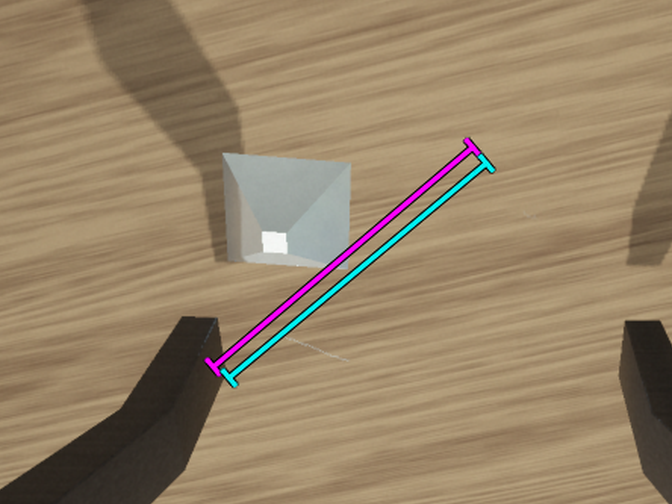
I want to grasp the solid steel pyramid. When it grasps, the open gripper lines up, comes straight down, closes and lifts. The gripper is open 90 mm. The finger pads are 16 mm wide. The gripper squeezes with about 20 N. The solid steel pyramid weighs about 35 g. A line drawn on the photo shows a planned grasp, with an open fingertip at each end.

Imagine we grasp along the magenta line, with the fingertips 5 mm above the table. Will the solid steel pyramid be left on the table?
Yes
